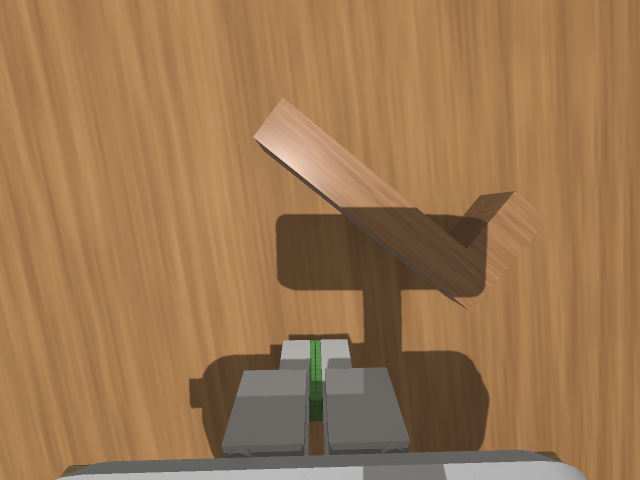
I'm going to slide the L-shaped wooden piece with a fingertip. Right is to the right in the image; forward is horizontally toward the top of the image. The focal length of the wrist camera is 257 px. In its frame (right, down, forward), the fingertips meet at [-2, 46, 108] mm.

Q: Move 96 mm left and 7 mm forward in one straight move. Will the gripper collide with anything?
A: No

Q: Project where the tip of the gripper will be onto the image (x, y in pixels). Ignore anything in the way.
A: [80, 335]

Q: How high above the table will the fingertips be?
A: 7 mm

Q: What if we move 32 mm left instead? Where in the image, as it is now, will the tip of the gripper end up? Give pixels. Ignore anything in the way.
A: [239, 350]

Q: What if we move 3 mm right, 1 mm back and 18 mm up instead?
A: [324, 377]
